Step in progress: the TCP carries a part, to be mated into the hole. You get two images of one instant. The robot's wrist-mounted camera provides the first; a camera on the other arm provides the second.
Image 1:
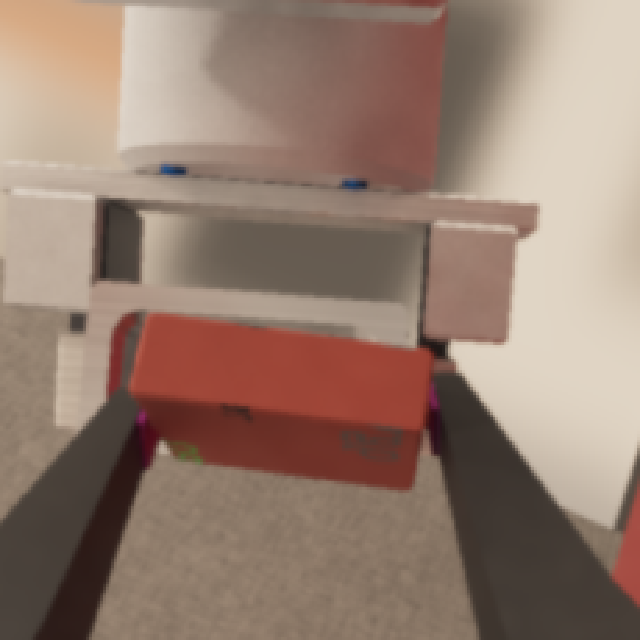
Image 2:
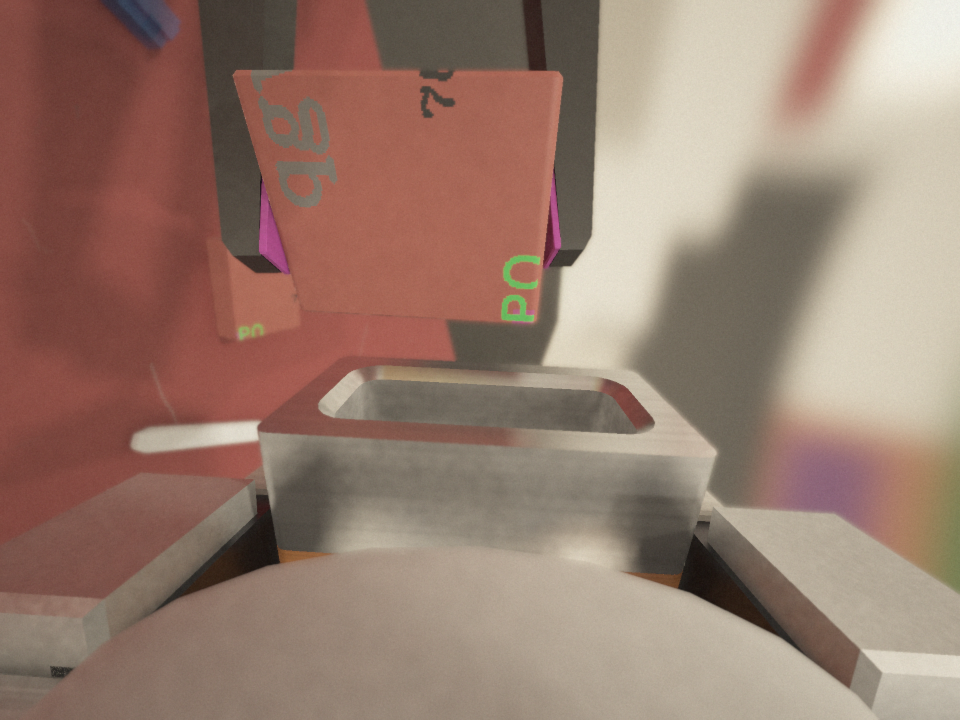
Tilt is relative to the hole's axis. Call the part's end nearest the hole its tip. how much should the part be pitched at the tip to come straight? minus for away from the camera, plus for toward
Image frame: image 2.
+15°
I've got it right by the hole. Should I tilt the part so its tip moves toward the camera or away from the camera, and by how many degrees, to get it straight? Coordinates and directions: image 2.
Tip toward the camera, 15°
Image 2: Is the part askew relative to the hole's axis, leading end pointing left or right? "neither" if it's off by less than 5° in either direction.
neither
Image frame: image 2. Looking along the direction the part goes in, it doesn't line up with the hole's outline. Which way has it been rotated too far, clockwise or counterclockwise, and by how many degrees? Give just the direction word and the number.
clockwise 3
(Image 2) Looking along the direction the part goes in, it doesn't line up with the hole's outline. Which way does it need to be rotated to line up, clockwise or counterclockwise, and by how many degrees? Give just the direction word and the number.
counterclockwise 3
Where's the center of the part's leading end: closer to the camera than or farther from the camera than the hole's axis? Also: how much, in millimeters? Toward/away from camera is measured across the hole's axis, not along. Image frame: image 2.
12.6 mm farther
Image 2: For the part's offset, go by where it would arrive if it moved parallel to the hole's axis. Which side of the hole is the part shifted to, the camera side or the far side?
The far side, 12.6 mm.
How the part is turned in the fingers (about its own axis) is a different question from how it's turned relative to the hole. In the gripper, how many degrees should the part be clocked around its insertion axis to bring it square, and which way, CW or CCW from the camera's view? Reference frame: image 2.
11° CCW
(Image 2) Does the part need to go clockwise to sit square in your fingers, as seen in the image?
No
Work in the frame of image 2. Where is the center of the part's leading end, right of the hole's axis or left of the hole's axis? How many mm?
10.9 mm left
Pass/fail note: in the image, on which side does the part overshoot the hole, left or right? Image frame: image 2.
Left
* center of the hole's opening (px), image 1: [243, 374]
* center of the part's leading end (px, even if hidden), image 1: [298, 440]
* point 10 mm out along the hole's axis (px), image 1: [233, 368]
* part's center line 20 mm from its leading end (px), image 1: [290, 401]
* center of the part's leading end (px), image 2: [423, 303]
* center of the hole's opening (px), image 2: [486, 393]
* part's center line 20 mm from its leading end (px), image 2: [412, 179]
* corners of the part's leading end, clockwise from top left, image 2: [302, 311], [332, 284], [532, 295], [533, 324]
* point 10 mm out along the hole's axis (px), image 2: [489, 333]
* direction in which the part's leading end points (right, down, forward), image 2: [-0.01, 0.83, 0.56]
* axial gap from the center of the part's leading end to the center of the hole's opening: 11.9 mm
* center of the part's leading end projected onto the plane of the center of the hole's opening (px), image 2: [423, 365]
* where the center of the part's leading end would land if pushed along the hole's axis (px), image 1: [305, 442]
